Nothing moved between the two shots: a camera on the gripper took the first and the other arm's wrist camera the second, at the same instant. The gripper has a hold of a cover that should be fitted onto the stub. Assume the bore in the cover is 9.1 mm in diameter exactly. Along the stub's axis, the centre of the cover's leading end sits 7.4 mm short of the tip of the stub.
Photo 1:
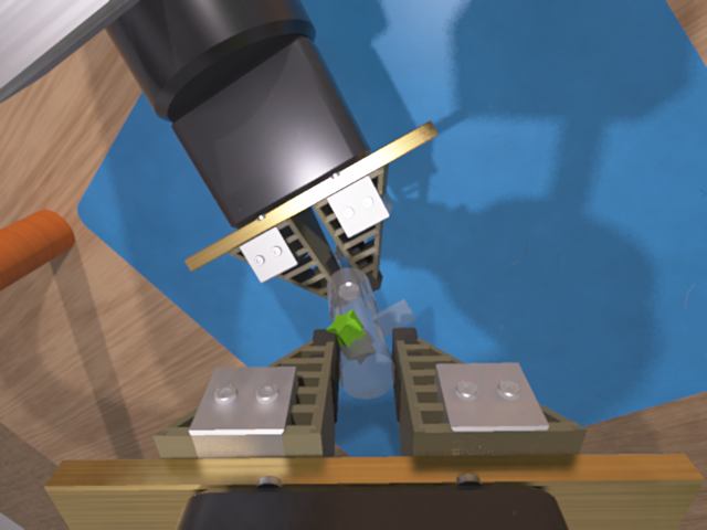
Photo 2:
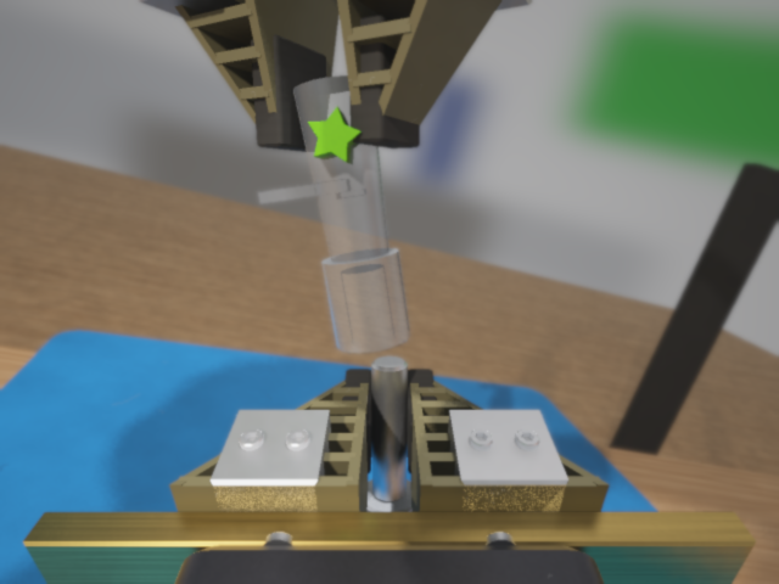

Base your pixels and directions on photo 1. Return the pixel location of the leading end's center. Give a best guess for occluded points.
[348, 287]

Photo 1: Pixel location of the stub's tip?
[349, 292]

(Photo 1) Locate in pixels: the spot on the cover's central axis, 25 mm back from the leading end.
[356, 323]

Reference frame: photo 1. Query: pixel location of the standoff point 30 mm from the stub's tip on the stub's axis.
[347, 341]

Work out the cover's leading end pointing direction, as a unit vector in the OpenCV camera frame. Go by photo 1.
[-0.11, -0.40, 0.91]

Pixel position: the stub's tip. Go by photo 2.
[389, 361]

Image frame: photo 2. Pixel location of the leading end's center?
[373, 340]

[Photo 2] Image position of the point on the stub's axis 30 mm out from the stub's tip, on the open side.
[389, 231]

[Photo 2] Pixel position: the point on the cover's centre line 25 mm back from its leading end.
[355, 224]

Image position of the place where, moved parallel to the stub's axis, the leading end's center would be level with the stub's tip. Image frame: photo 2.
[374, 372]

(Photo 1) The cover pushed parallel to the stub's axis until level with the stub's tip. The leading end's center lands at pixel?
[348, 277]

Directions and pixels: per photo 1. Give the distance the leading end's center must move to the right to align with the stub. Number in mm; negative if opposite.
0.5

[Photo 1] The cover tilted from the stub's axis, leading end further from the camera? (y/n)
yes

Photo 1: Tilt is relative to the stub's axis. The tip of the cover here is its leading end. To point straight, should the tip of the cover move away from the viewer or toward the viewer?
toward

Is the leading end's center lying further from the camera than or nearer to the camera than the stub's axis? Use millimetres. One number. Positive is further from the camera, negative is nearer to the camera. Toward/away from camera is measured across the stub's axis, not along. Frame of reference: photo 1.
-7.1

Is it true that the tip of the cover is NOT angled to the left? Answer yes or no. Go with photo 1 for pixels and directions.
no

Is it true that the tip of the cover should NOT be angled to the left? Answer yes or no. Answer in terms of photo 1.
yes

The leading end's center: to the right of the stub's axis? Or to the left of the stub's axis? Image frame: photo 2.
left
